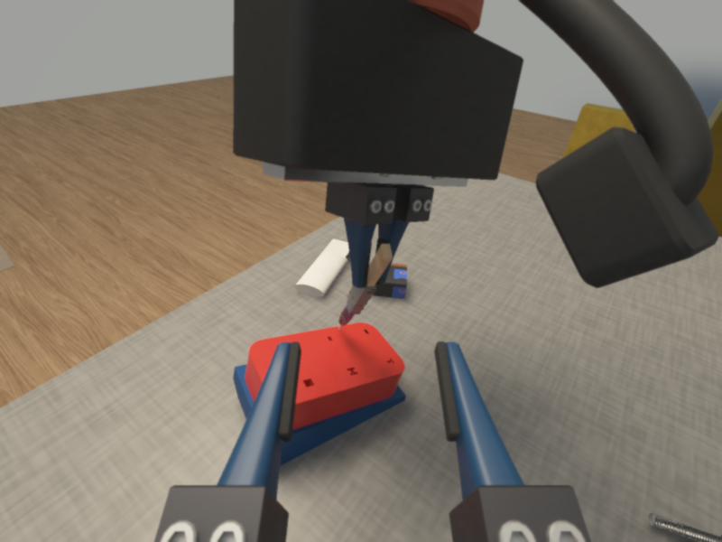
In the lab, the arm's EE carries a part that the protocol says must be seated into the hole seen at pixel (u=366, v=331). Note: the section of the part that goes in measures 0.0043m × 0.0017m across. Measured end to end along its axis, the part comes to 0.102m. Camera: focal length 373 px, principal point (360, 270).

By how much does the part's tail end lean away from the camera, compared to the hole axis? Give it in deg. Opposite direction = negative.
-29
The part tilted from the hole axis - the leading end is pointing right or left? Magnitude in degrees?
left, 7°
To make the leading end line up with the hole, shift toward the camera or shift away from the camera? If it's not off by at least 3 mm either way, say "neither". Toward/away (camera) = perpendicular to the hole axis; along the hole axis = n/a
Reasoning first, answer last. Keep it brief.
Leading end at (339, 327), hole at (366, 331)
Gap along the axis ≈ 3.3 mm
Pushed straight in, it lands at (338, 330)
Its miss has a component of 8.3 px toward the camera
Scale that way ≈ 0.88 px/mm
Offset = 8.3 / 0.88 = 9.4 mm
So: away
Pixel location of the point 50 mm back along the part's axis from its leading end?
(358, 297)
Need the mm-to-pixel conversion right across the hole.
1.4
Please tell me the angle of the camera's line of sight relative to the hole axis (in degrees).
53°
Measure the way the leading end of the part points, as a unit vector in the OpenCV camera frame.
[-0.27, 0.47, 0.84]
